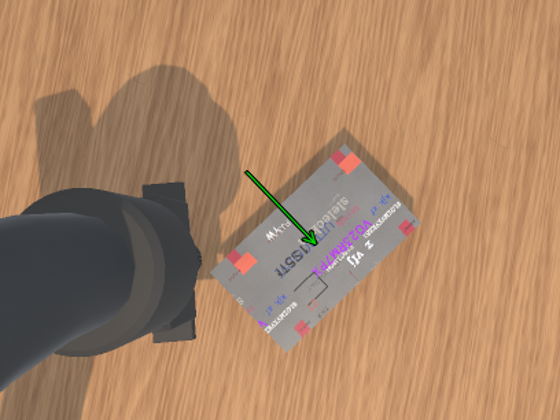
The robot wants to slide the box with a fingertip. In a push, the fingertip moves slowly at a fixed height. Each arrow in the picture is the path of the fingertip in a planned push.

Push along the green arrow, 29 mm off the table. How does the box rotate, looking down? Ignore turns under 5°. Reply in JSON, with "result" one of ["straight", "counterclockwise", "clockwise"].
{"result": "straight"}
